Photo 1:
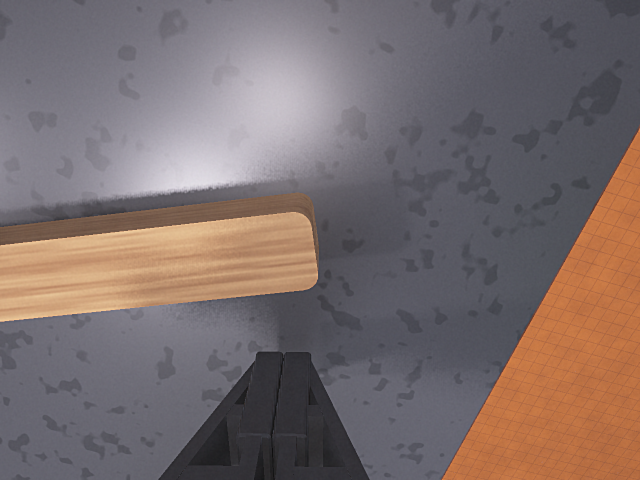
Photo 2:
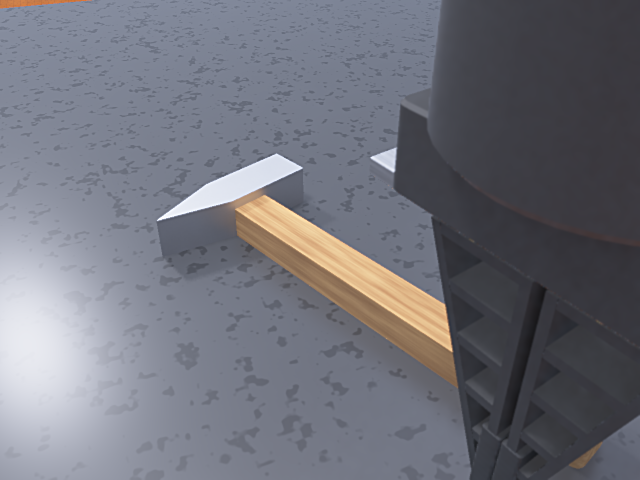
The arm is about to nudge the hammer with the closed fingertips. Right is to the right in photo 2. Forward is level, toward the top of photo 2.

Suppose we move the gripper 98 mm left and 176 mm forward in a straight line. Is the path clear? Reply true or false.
false
